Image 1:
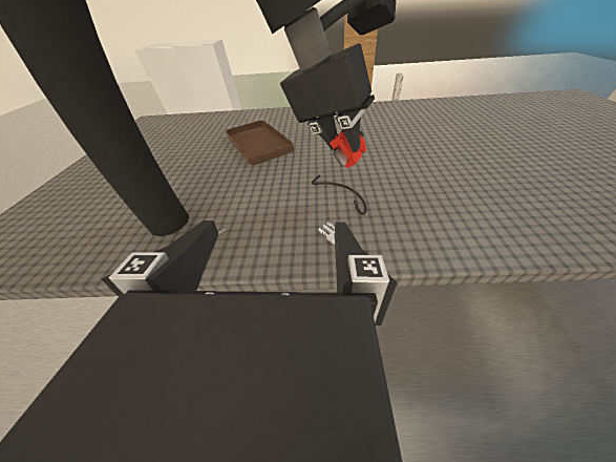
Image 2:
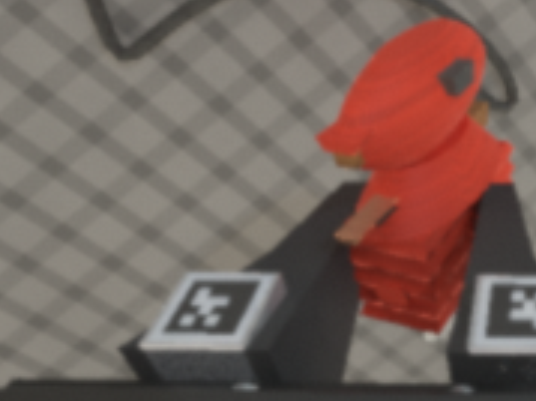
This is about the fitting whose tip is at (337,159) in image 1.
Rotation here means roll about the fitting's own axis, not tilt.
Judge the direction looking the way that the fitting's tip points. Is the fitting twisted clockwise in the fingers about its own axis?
yes
